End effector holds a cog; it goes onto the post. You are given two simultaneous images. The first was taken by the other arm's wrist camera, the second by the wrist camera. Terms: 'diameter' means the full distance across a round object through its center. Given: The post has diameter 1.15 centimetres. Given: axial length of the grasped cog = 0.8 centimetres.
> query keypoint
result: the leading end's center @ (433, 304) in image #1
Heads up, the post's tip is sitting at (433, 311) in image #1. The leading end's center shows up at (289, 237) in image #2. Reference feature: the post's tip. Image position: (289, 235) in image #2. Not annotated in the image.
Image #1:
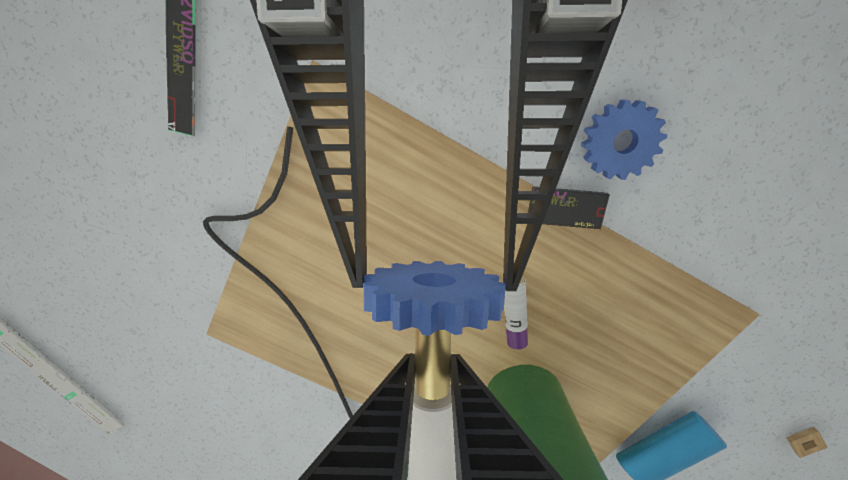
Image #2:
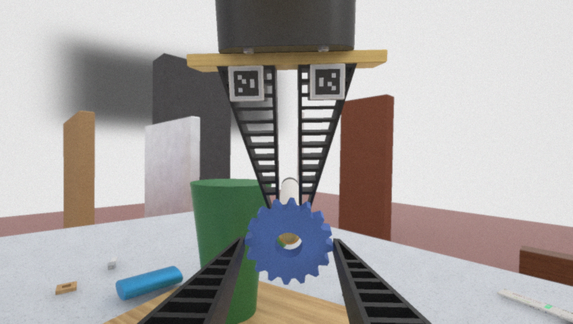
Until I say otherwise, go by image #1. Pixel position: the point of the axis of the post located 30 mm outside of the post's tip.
(433, 217)
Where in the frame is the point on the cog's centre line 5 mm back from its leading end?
(433, 289)
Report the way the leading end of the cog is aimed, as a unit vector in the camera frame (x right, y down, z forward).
[-0.03, 0.98, 0.22]
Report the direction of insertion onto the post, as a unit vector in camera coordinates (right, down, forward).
[0.00, 0.95, 0.30]
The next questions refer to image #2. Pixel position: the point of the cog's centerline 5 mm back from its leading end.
(288, 242)
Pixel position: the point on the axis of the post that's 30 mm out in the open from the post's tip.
(288, 264)
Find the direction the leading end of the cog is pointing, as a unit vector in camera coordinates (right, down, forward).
[0.04, -0.21, 0.98]
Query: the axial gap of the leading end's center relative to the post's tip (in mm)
2.5 mm
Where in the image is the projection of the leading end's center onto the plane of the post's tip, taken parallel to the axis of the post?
(289, 235)
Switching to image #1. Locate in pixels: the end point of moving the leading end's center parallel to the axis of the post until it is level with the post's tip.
(433, 311)
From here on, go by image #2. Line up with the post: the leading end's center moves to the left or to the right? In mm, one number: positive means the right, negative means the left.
0.0
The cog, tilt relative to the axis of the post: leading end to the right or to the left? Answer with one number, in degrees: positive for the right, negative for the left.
+2
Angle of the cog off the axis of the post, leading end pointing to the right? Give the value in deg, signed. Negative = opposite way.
+2
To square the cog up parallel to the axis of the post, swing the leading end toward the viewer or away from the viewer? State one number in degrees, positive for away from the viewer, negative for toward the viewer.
+5
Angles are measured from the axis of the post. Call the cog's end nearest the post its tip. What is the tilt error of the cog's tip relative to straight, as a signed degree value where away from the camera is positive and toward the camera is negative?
-5°
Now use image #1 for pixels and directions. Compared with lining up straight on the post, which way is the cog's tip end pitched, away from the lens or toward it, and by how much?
Toward the lens, 5°
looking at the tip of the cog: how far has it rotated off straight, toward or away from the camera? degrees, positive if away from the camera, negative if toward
-5°
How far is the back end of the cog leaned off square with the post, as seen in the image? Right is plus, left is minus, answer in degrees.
2°
